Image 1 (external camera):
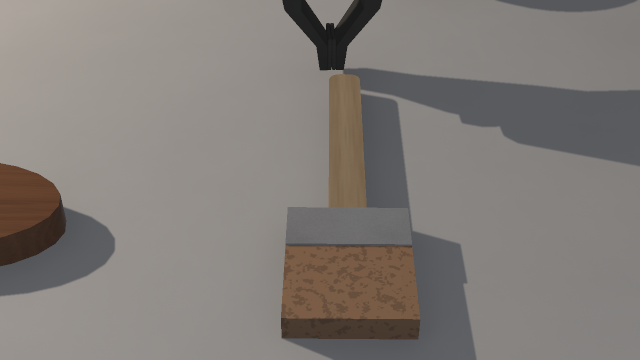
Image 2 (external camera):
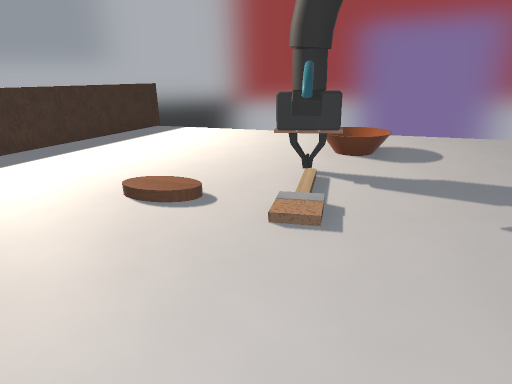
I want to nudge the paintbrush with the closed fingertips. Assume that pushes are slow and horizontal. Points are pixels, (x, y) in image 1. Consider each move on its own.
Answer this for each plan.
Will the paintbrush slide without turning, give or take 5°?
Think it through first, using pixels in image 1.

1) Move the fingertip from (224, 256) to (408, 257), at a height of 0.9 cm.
Center of mass: (347, 215)
Looking along the push, its line passes 3.3 cm right of the center of mass.
Pushing on the right turns it counterclockwise.
Answer: No.

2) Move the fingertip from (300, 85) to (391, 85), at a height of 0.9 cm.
Center of mass: (347, 215)
Looking along the push, its line passes 11.7 cm left of the center of mass.
Pushing on the left turns it clockwise.
Answer: No.

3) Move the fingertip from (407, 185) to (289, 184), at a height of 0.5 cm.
Center of mass: (347, 215)
Looking along the push, its line passes 2.5 cm right of the center of mass.
Pushing on the right turns it counterclockwise.
Answer: No.

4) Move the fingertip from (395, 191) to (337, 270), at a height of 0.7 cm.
Center of mass: (347, 215)
Looking along the push, its line passes 1.4 cm left of the center of mass.
Pushing on the left turns it clockwise.
Answer: No.

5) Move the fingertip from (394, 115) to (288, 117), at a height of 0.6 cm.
Center of mass: (347, 215)
Looking along the push, its line passes 8.8 cm right of the center of mass.
Pushing on the right turns it counterclockwise.
Answer: No.

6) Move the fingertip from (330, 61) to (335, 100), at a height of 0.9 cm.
Center of mass: (347, 215)
Looking along the push, its line passes 0.1 cm left of the center of mass.
That leaves almost no lever to turn it.
Answer: Yes.
